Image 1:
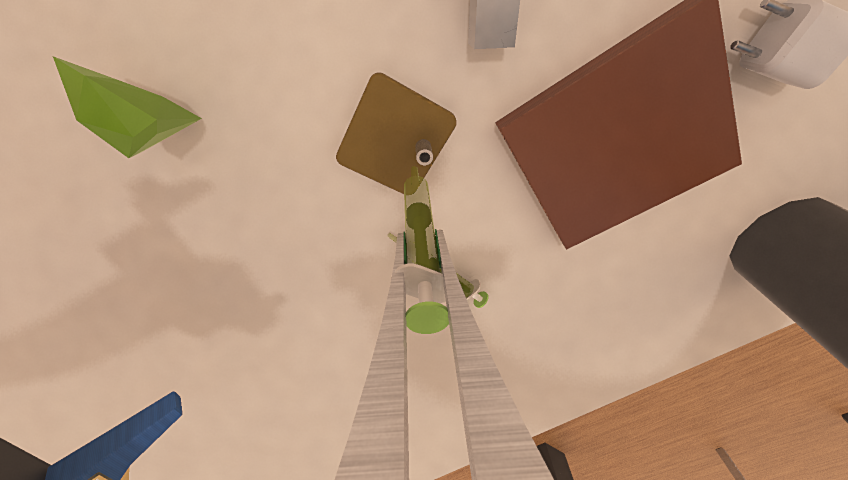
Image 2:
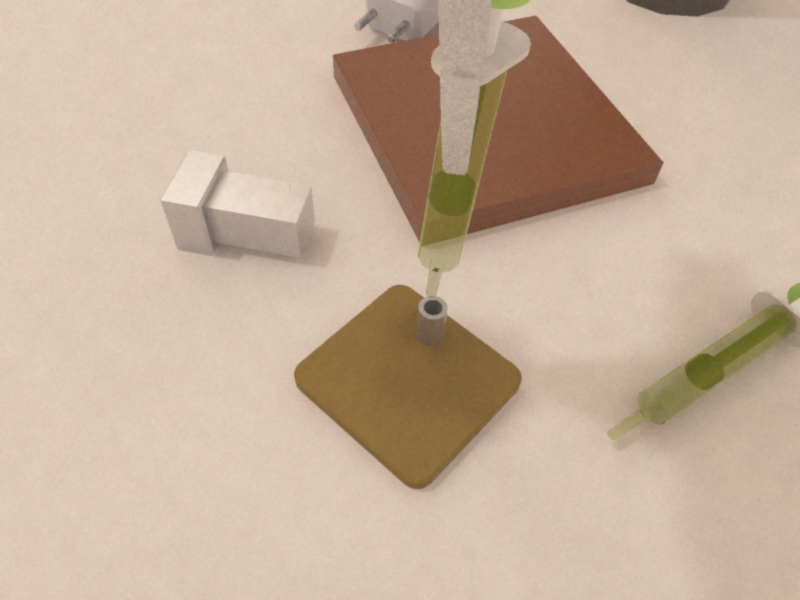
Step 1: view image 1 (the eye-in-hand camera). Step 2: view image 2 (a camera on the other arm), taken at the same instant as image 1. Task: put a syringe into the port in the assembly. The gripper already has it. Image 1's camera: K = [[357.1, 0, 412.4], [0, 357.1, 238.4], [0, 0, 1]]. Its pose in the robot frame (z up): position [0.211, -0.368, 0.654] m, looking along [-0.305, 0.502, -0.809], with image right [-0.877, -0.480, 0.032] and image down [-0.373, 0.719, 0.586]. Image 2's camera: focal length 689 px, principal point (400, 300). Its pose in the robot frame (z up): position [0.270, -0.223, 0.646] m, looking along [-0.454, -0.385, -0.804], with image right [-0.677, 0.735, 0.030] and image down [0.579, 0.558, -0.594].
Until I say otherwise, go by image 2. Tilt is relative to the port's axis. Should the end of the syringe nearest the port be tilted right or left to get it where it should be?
right

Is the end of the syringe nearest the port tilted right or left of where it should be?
left

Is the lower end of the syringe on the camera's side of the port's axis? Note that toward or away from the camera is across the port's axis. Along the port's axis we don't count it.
yes

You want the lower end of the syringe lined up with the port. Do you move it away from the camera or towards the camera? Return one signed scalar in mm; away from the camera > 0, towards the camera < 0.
6.4
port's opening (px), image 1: (424, 157)
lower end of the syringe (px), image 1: (414, 168)
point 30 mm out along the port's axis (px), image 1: (428, 181)
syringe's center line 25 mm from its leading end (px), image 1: (416, 193)
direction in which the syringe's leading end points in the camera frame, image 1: [-0.04, -0.63, 0.77]
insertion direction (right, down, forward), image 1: [-0.03, -0.59, 0.81]
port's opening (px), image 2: (433, 307)
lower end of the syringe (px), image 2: (431, 293)
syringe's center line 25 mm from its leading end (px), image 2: (442, 240)
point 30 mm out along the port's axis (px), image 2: (440, 248)
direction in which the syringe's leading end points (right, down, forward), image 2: [-0.09, 0.59, 0.81]
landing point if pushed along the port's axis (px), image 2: (427, 322)
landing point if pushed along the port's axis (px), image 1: (413, 157)
